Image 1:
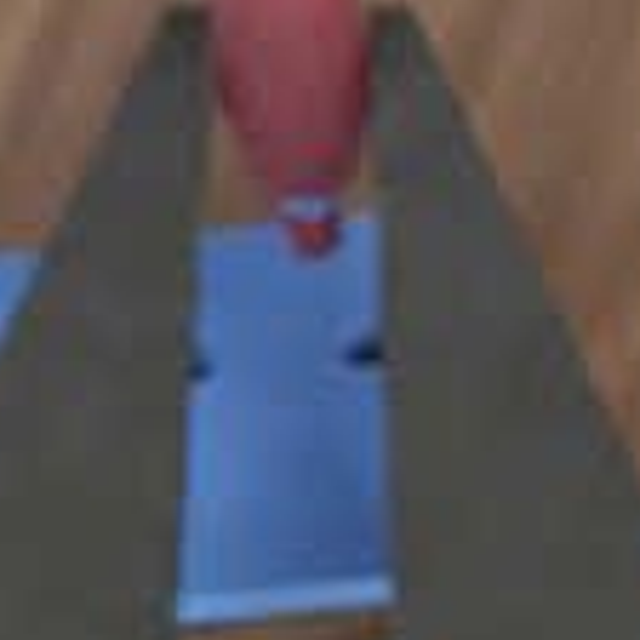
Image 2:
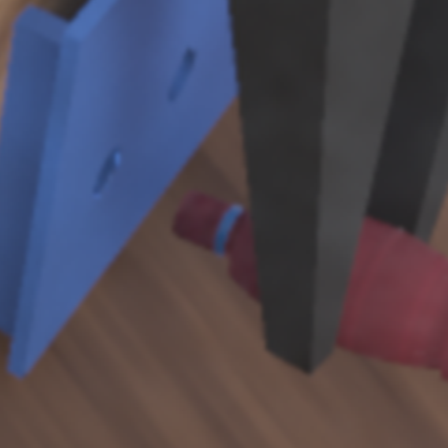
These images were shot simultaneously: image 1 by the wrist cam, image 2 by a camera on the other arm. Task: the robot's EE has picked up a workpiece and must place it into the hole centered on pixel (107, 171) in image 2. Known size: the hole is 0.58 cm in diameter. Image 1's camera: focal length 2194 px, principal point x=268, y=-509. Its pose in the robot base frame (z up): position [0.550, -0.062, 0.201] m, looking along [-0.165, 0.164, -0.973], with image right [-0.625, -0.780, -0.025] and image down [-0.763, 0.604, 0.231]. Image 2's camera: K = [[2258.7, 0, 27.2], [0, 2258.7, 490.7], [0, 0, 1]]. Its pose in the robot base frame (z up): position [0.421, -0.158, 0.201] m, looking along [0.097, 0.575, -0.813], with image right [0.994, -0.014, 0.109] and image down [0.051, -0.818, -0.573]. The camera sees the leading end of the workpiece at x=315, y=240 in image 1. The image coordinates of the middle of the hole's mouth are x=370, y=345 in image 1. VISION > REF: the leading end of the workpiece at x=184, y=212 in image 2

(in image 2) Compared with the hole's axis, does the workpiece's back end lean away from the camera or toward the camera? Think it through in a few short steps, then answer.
If it were straight, the workpiece would be seen about 78° from end-on
It's seen about 72° from end-on
Its back end leans 78 - 72 = 6° toward the camera, so its tip points away from the camera
Answer: toward
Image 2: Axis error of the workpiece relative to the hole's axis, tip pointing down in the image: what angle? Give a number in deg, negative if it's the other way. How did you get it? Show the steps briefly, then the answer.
Tip at x=184, y=212
20 mm back along its center line: x=348, y=280
If it were straight, that would be at x=346, y=292
The difference has a component of 11.5 px up in the image
At about 9.39 px/mm, that's 11.5 / 9.39 = 1.2 mm
Its back end leans asin(1.2 / 20) = 3° that way, so its tip points down in the image
Answer: 3
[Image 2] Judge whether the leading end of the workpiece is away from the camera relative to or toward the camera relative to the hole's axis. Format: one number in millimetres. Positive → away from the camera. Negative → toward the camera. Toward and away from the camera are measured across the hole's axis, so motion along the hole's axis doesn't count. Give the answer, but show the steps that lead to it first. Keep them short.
Image 2: tip at x=184, y=212, hole at x=107, y=171
Image 1: tip at x=315, y=240, hole at x=370, y=345
Let g be the gap along the axis, d the offset away from image 2's camera, and s the offset downward in image 2
s ≈ 0.3 mm
In image 2 it looks 9.5 mm out along the axis: 0.97 g + 0.24 d = 9.5
In image 1 it looks -3.6 mm across the axis (right is positive): -0.61 d + 0.79 s = -3.6
Solving: g = 8.2 mm, d = 6.3 mm
Answer: 6.3
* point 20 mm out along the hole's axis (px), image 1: x=340, y=149
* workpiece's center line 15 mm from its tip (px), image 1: x=297, y=106
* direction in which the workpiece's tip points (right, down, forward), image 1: [0.12, 0.93, 0.35]
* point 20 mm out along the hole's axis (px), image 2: x=271, y=252
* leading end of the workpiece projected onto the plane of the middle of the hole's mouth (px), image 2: x=118, y=179
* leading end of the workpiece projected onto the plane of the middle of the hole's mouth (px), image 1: x=327, y=319
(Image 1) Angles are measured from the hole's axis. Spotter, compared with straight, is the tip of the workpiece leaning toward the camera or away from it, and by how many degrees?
Away from the camera, 7°
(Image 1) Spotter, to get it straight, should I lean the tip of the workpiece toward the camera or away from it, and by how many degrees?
Toward the camera, 7°
